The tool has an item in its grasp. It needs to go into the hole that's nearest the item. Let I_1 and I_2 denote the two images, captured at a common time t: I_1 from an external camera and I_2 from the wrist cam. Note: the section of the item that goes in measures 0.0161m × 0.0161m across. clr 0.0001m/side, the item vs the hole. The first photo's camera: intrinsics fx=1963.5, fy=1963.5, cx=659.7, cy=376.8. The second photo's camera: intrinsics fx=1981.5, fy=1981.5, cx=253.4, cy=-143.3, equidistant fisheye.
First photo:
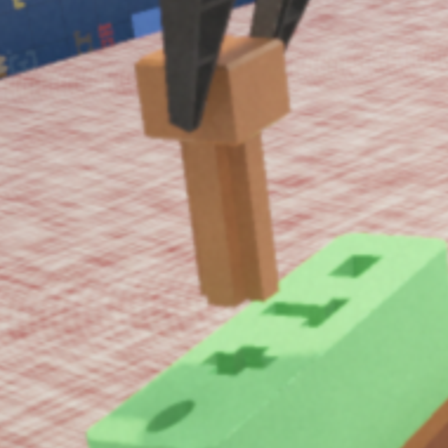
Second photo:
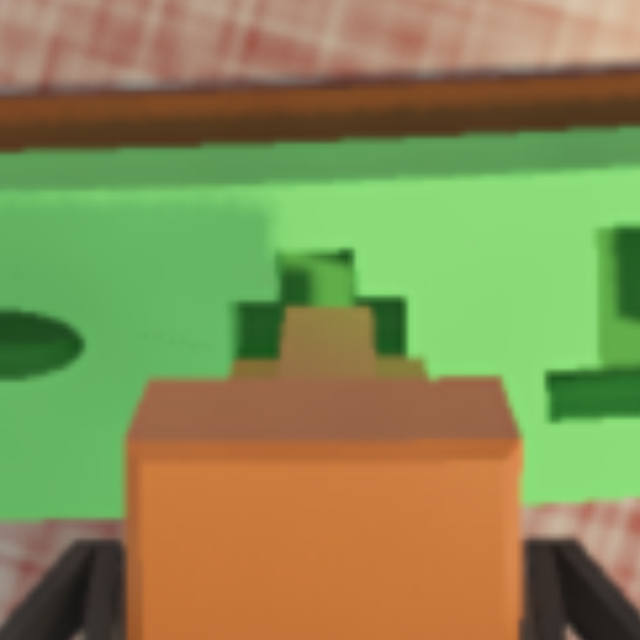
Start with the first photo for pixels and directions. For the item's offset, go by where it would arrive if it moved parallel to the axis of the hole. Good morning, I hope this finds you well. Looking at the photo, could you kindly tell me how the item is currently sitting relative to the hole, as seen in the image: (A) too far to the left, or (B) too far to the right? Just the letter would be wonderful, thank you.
B
